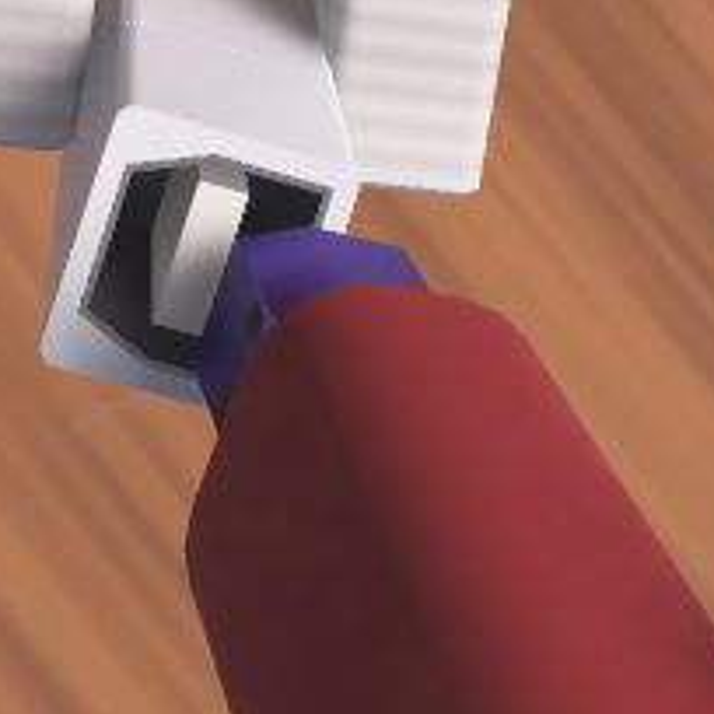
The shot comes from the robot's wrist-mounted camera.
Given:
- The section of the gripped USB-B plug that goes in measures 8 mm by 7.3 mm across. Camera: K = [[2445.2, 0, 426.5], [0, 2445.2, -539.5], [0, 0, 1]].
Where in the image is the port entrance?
[200, 265]
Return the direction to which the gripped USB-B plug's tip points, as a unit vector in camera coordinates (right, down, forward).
[-0.27, -0.14, 0.95]
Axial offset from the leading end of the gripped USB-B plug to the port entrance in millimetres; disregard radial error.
1.2 mm
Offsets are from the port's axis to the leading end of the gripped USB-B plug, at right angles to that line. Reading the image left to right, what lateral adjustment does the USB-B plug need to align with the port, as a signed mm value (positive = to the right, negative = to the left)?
-3.6 mm
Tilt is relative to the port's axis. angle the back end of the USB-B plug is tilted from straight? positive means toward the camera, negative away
-6.5°
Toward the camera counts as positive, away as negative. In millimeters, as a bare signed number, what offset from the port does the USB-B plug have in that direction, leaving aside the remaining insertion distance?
-2.2
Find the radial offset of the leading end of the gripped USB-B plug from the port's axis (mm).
4.2
